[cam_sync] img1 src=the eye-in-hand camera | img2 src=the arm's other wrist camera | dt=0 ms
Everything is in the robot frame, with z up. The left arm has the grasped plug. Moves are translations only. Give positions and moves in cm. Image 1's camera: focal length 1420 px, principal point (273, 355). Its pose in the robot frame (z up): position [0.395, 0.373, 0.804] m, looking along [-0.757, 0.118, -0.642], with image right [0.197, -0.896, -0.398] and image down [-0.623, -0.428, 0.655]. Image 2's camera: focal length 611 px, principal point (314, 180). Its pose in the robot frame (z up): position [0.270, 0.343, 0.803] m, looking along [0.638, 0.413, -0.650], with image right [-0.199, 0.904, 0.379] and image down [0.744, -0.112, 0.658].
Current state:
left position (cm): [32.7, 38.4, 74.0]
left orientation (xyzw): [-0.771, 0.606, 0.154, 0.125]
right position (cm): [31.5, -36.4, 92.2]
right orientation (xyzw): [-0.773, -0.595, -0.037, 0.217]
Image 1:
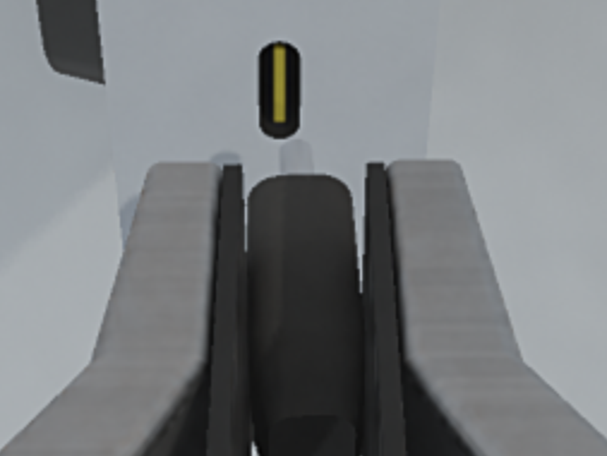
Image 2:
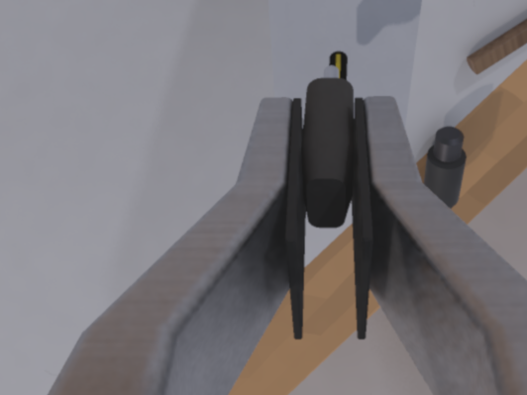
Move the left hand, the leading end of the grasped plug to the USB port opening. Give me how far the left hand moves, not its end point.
[0.2, 0.5, -0.6]
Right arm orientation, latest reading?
[-0.773, -0.595, -0.037, 0.217]
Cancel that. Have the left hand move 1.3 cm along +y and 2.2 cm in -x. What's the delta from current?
[-2.2, 1.3, 0.0]
